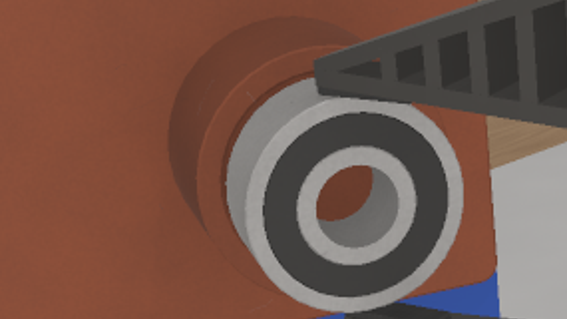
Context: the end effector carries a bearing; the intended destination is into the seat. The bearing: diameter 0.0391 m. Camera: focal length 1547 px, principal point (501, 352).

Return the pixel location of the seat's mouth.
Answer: (327, 176)
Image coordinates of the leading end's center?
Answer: (333, 181)
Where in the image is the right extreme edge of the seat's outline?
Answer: (426, 165)
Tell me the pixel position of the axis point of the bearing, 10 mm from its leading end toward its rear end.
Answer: (348, 197)
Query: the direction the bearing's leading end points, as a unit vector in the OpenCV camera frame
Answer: [-0.36, -0.37, 0.86]
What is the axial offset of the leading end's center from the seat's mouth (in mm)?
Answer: 11.5 mm
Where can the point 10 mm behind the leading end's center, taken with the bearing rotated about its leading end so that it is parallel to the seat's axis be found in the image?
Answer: (349, 197)
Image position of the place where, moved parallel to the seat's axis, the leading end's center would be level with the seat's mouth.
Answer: (316, 164)
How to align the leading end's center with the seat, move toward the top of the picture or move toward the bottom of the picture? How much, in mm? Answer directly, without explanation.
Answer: Down, 2.6 mm
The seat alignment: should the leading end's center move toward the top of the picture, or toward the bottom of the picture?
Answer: Down
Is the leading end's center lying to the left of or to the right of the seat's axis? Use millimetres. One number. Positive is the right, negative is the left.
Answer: -2.1
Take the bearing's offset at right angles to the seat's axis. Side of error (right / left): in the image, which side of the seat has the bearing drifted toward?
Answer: Left
